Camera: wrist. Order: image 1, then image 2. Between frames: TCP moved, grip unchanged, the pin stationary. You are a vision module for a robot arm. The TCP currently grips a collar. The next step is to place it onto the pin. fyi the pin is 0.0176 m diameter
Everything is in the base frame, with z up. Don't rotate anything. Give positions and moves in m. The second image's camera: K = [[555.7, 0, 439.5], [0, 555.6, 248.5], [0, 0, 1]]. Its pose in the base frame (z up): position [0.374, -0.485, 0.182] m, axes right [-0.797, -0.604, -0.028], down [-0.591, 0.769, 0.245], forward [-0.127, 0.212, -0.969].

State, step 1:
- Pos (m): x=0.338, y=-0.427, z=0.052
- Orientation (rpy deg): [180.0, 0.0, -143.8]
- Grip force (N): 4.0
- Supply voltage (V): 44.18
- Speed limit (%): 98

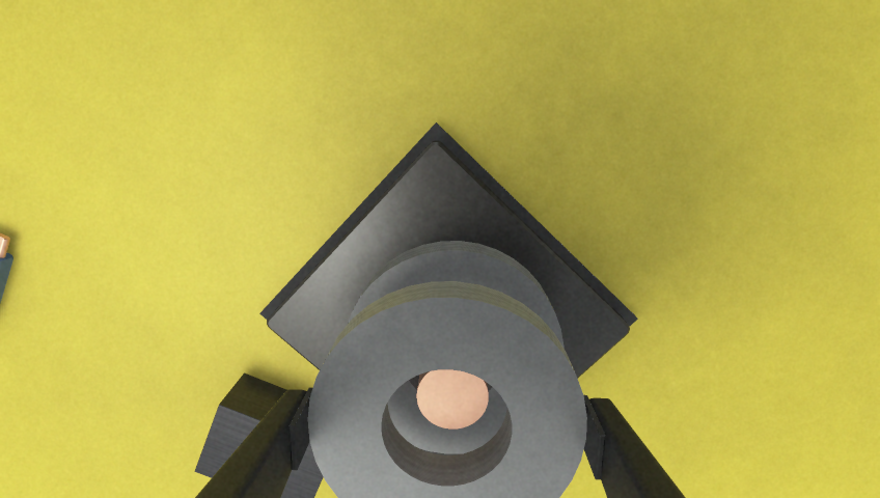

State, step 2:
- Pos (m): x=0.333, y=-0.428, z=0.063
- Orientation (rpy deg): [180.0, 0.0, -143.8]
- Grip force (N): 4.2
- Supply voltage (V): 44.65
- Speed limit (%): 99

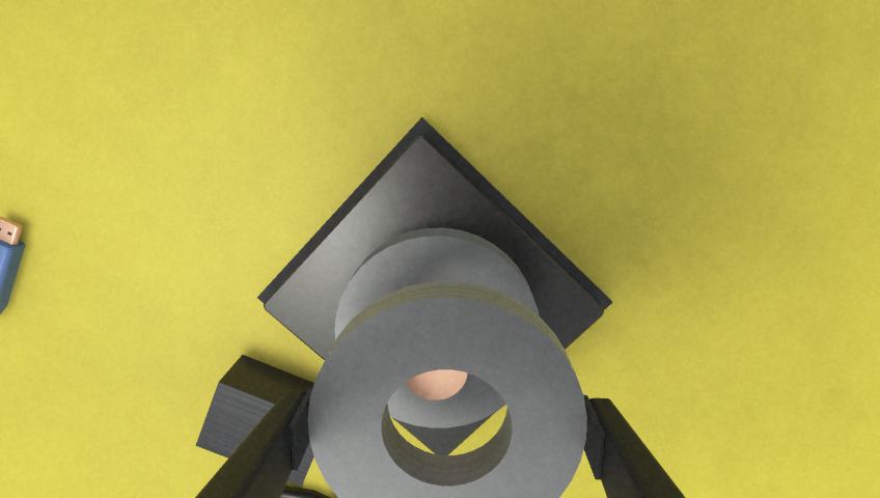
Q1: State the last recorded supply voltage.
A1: 44.65 V
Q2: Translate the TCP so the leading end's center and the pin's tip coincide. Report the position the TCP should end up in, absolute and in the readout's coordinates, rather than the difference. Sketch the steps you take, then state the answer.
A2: Now at x=0.333, y=-0.428, z=0.063
Move by x=0.005, y=0.000, z=-0.012
x: 0.333 + 0.005 = 0.338
y: -0.428 + 0.000 = -0.428
z: 0.063 - 0.012 = 0.051
Answer: x=0.338, y=-0.428, z=0.051
